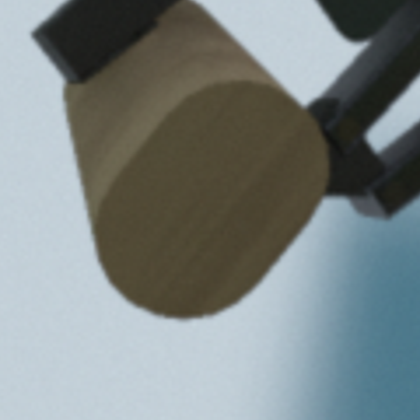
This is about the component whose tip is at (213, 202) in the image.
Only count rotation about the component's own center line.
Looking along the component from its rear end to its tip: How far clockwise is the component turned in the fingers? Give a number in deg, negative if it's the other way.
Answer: 15.1
